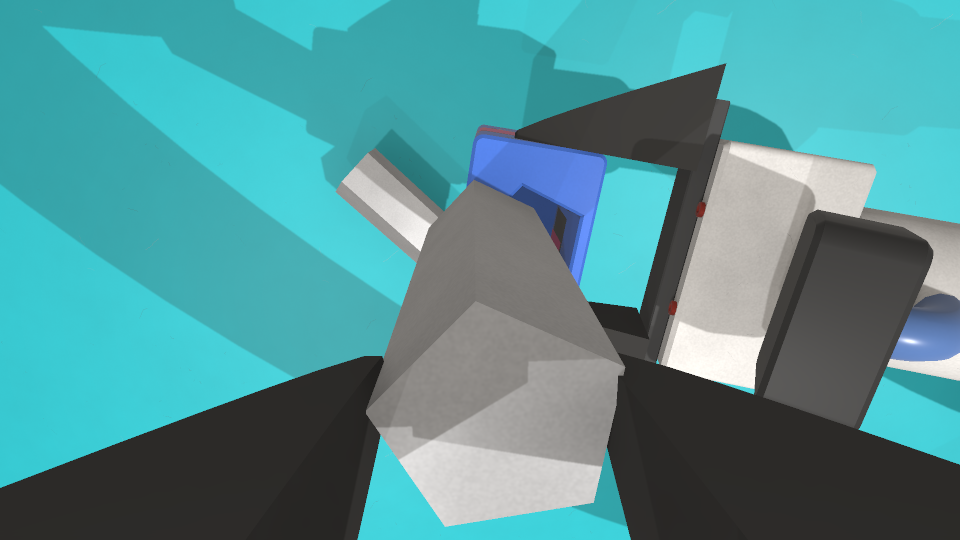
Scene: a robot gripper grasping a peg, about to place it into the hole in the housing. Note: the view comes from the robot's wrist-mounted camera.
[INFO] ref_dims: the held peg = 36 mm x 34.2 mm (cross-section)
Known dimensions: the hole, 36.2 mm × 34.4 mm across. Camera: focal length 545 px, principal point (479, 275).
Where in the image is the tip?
(484, 234)
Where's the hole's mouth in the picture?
(529, 241)
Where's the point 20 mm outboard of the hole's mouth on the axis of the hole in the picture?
(534, 257)
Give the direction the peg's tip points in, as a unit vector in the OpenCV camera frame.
[-0.01, -0.30, 0.95]
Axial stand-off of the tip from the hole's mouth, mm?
Hard to tell from nearly end-on: about 0 to 4 mm. A side view would settle it.
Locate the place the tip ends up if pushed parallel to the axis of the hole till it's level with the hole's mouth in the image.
(484, 234)
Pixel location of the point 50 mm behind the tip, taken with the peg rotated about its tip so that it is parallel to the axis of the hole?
(483, 280)
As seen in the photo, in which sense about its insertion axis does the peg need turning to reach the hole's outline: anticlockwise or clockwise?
clockwise
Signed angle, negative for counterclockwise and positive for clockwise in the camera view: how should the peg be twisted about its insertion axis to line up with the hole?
2°
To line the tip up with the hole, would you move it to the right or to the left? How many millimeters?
Right, 15.7 mm
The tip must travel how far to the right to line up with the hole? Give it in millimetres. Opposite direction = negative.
15.7
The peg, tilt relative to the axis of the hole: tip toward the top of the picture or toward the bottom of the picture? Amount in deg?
0 degrees
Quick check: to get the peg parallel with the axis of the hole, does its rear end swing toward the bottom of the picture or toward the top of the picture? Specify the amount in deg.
0 degrees
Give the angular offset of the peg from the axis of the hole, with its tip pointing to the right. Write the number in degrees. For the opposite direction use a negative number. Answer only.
-1
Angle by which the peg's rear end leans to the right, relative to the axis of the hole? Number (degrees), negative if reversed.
1
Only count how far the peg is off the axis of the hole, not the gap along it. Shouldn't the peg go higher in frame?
No
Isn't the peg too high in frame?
Yes
